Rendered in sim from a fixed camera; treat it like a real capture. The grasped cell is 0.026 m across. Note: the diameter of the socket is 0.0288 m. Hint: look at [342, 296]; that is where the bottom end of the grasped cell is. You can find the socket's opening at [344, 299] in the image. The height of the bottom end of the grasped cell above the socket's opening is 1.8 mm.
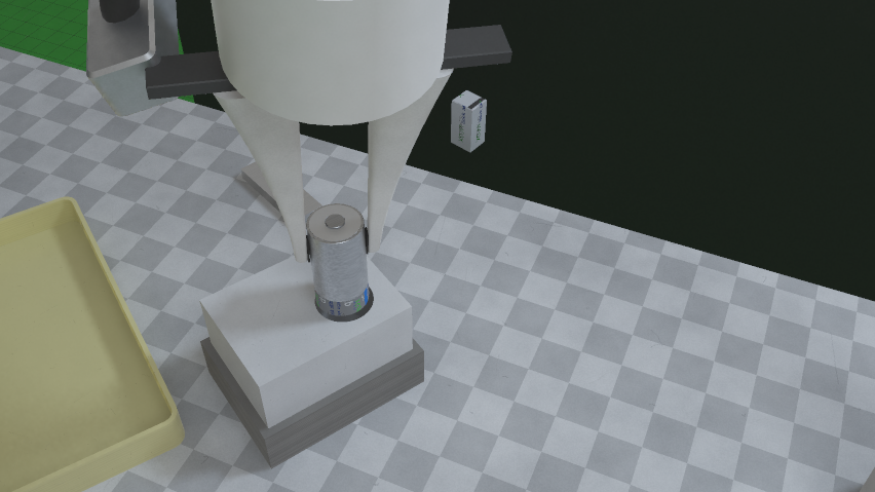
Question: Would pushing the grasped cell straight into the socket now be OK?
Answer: Yes. It's lined up and straight, so guide it straight in.
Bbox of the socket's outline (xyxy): [315, 277, 373, 322]
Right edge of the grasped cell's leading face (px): [368, 293]
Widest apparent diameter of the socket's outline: 59 px
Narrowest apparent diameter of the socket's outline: 44 px
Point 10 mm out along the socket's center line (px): [342, 285]
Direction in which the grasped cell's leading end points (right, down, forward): [-0.01, 0.71, 0.71]
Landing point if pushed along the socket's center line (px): [342, 298]
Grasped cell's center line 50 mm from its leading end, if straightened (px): [335, 222]
